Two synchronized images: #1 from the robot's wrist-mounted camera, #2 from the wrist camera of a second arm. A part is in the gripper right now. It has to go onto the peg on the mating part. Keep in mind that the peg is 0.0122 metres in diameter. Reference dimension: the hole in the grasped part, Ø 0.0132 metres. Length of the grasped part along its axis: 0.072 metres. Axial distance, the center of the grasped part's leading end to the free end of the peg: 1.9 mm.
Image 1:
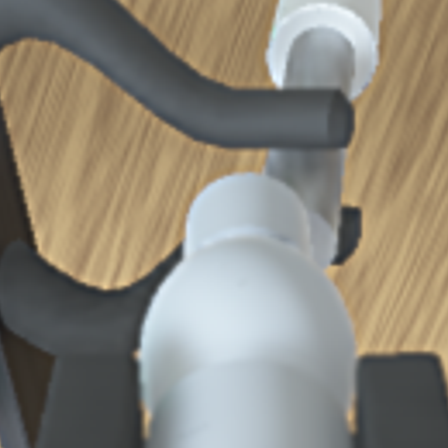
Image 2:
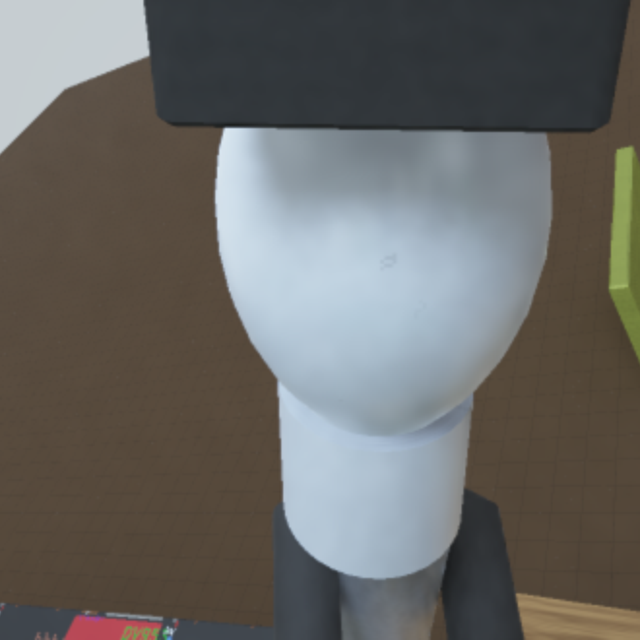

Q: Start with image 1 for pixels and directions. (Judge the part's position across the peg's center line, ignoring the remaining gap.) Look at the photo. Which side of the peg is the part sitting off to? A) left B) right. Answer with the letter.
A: A
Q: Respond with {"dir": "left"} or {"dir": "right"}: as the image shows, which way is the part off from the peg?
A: {"dir": "left"}
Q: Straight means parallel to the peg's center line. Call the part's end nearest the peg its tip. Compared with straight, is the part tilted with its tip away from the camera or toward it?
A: It's tilted with its tip away from the camera.
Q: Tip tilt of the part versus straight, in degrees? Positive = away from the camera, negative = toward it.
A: +4°
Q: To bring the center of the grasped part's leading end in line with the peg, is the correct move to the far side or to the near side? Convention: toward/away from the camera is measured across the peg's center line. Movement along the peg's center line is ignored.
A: Far side
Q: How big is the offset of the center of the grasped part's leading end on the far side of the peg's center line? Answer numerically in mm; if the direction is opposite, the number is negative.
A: -2
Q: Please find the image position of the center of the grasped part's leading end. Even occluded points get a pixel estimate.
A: (247, 228)
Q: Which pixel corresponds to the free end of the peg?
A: (292, 245)
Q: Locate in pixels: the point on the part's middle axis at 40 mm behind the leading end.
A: (248, 393)
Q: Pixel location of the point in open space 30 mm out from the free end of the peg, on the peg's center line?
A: (272, 372)
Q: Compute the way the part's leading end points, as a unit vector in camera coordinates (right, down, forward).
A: [0.01, -0.56, 0.83]
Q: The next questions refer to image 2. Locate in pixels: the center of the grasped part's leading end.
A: (371, 501)
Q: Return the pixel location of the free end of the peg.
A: (404, 463)
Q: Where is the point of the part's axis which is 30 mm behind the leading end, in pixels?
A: (378, 240)
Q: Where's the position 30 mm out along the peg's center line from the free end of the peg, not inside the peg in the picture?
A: (438, 239)
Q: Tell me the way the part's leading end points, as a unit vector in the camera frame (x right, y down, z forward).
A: [0.04, 0.87, 0.48]
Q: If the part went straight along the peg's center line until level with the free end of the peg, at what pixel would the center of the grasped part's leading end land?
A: (370, 513)
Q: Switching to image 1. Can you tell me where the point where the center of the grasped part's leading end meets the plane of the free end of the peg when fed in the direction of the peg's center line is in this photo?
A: (249, 221)
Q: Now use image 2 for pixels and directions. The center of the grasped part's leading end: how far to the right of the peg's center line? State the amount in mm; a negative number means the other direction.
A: -3
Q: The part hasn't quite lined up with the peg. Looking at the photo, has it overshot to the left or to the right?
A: It has overshot to the left.
